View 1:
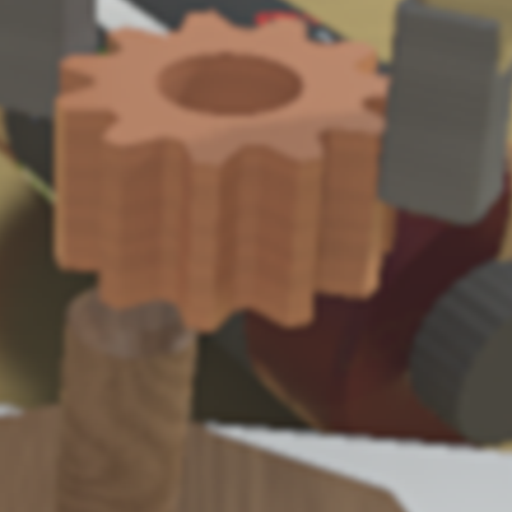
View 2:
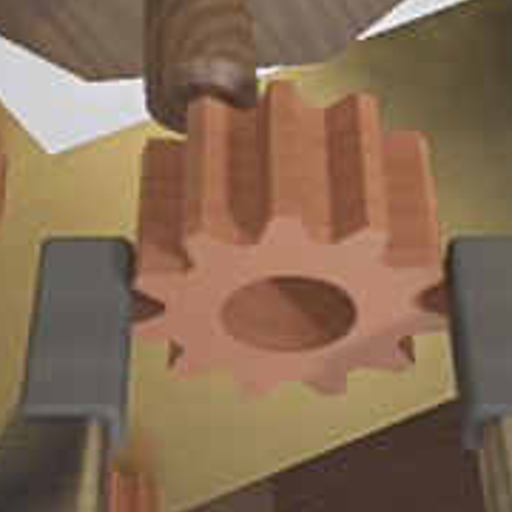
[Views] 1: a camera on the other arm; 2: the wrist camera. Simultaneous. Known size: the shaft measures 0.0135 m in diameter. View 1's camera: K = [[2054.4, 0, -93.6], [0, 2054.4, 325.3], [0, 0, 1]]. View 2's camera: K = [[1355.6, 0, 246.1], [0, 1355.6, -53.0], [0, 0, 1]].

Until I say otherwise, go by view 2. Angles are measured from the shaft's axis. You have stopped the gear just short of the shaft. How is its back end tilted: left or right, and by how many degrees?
Left, 4°

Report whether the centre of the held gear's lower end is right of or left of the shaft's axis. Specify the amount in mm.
right, 9 mm

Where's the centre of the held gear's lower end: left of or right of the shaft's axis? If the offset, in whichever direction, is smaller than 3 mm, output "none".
right

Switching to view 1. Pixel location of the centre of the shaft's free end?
[133, 305]

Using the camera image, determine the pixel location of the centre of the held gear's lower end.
[220, 241]

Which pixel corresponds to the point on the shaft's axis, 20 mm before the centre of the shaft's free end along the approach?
[149, 135]

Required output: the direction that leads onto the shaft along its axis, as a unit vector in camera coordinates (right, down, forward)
[-0.02, 0.83, 0.56]

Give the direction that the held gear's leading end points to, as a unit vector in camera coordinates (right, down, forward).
[0.04, 0.84, 0.53]

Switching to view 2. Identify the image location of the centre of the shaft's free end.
[202, 111]

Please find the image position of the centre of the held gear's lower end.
[285, 180]

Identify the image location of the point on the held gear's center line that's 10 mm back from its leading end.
[287, 255]

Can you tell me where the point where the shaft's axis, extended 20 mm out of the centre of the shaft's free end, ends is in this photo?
[210, 254]

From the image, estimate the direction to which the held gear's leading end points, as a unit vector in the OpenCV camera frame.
[0.00, -0.67, 0.75]

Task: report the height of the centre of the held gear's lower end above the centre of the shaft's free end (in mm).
11 mm

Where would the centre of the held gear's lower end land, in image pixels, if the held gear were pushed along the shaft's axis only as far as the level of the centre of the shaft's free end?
[277, 107]

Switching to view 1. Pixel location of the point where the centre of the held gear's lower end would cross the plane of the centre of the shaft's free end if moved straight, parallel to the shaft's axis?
[210, 331]
